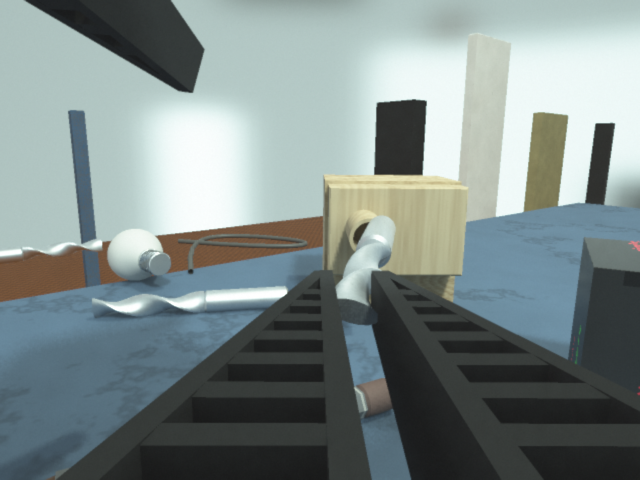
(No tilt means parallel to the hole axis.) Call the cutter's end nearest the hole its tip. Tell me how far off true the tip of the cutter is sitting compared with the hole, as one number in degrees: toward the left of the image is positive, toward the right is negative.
-12°
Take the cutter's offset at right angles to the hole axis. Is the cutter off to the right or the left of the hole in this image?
The right
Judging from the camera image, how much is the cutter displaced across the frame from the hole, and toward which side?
3.6 mm toward the right
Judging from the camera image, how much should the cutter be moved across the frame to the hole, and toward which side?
3.6 mm toward the left
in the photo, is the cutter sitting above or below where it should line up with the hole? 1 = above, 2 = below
1
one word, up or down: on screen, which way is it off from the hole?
up
